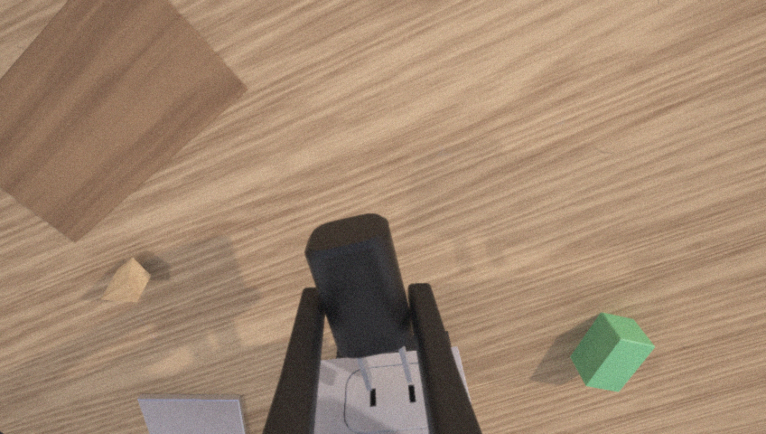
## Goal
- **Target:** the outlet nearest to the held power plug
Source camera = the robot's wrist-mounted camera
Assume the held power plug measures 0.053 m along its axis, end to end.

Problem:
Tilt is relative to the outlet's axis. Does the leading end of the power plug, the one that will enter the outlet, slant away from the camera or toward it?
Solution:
toward
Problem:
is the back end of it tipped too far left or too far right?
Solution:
left
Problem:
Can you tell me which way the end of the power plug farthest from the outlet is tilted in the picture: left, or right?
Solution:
Left
